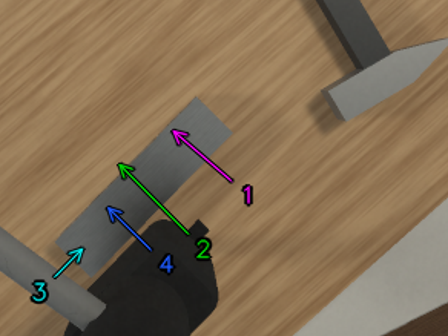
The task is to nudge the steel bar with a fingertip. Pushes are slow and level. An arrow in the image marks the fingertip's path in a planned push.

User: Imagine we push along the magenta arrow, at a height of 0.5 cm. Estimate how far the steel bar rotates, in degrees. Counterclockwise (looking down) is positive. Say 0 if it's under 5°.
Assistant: 22
